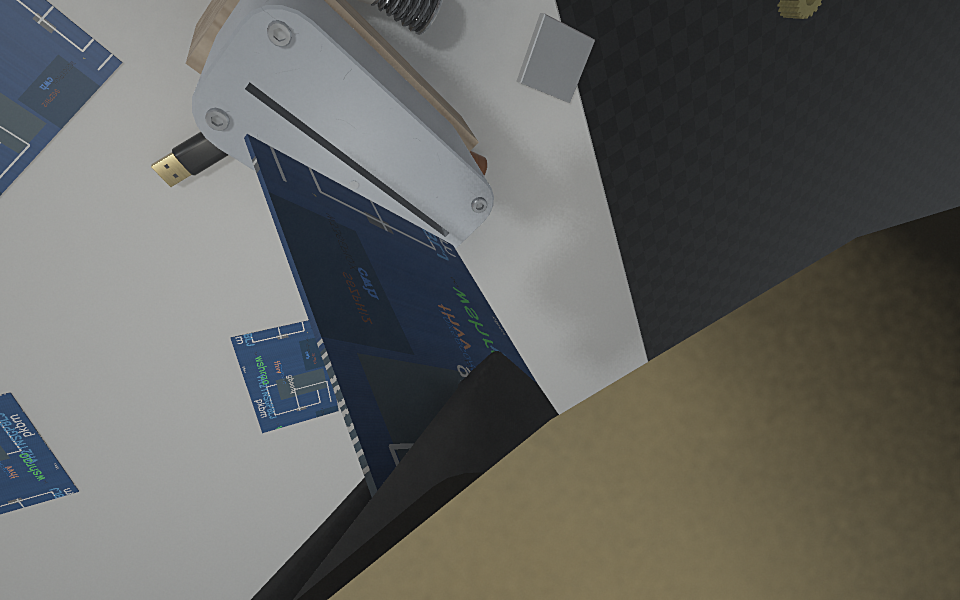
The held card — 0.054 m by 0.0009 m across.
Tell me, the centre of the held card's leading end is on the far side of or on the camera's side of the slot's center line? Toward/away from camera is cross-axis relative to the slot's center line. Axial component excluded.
camera's side
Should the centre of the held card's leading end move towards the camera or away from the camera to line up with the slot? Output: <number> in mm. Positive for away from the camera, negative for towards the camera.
+1.2
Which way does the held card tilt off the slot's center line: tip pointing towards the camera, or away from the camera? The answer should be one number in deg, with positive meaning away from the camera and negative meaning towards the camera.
-12.9
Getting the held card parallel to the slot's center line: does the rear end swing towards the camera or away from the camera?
towards
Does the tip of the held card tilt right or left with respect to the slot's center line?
left
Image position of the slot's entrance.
(364, 172)
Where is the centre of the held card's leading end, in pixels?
(372, 203)
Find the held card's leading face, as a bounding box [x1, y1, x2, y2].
[251, 137, 449, 245]
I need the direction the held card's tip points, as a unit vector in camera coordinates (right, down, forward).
[-0.44, -0.75, 0.49]
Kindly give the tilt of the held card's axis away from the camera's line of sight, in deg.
44.2°
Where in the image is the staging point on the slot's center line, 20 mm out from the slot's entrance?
(375, 220)
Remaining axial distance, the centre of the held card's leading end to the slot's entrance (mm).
15.4 mm
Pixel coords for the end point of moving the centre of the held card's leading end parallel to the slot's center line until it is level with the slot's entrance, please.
(363, 167)
